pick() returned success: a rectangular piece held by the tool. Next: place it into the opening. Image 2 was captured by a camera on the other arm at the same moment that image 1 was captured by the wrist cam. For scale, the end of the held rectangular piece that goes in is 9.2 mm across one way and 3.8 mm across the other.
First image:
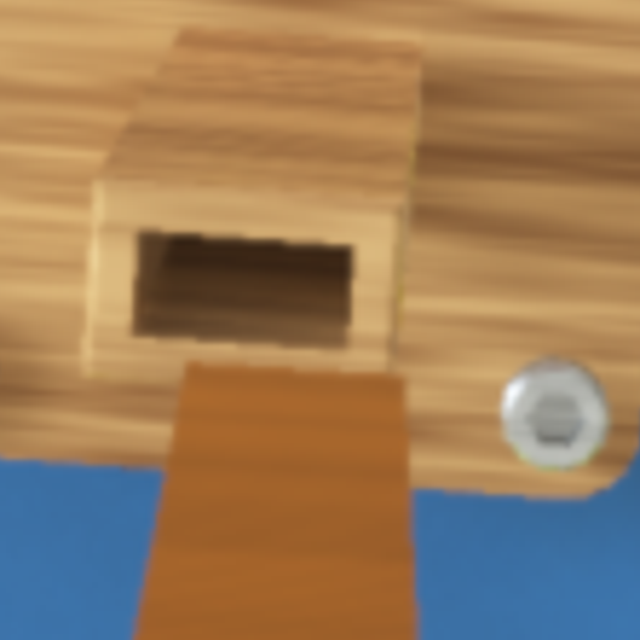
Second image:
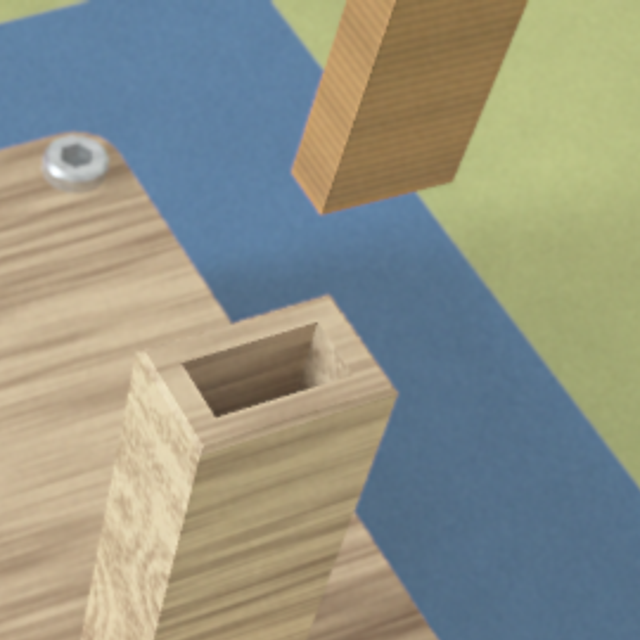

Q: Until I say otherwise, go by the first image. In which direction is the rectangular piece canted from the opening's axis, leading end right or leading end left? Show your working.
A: Leading end at (292, 413)
20 mm back along its center line: (279, 605)
If it were straight, that would be at (253, 597)
The difference has a component of 26.7 px right
At about 28.52 px/mm, that's 26.7 / 28.52 = 0.9 mm
Its tail end leans asin(0.9 / 20) = 3° that way, so its leading end points left
Answer: Left
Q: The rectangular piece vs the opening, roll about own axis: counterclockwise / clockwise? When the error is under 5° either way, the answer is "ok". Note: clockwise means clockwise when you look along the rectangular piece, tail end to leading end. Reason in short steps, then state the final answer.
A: Across its leading end, its midline runs from (183, 407) to (401, 420)
Matched to the opening, that would run from (183, 407) to (401, 420)
So it's rolled about 0°
Answer: ok
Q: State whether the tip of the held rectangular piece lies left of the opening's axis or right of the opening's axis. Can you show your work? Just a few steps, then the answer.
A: Leading end at (292, 413), opening at (242, 291)
Gap along the axis ≈ 16.6 mm
Pushed straight in, it lands at (316, 302)
Its miss has a component of 74.0 px right
Scale that way ≈ 20.81 px/mm
Offset = 74.0 / 20.81 = 3.6 mm
Answer: Right
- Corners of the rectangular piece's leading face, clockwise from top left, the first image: (186, 361), (405, 374), (398, 466), (179, 452)
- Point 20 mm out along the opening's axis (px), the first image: (200, 427)
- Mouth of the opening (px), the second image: (267, 369)
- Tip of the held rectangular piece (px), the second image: (372, 177)
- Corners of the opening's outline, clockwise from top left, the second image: (181, 363), (317, 321), (354, 374), (215, 418)
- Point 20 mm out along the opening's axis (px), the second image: (330, 146)
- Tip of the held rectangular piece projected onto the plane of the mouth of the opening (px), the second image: (316, 357)
